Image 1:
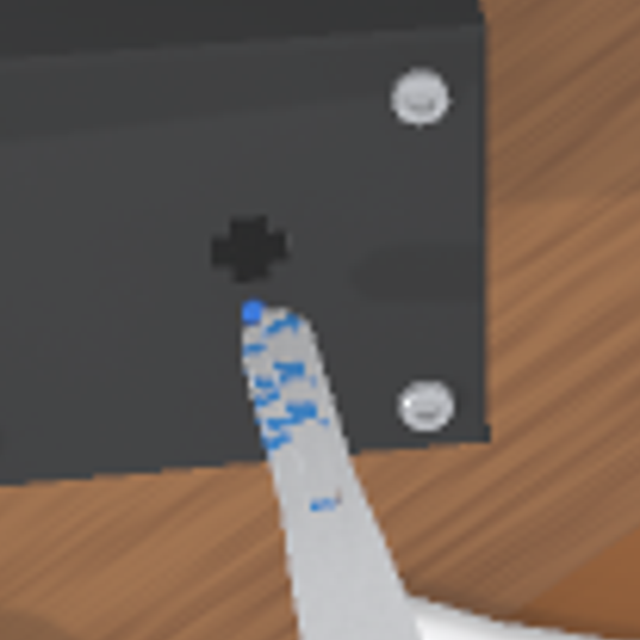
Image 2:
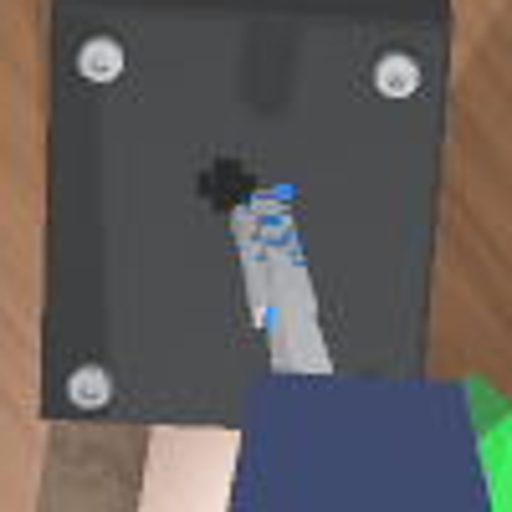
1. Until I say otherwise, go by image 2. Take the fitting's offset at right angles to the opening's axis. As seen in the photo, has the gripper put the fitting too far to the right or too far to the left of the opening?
It has put it too far to the right.
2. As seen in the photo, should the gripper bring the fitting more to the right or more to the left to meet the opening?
It should bring it more to the left.
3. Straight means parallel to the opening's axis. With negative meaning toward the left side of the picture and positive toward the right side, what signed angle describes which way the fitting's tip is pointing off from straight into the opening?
-8°
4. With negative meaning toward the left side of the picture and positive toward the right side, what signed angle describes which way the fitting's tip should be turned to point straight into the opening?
+8°
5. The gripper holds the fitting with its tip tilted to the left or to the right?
The tip is tilted to the left.
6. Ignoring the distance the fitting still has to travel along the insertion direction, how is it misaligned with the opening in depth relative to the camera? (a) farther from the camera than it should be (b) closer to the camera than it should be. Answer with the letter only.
b
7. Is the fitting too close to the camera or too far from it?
Too close
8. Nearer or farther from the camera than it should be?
nearer
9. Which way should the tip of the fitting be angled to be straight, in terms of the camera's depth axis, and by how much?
Toward the camera, 9°
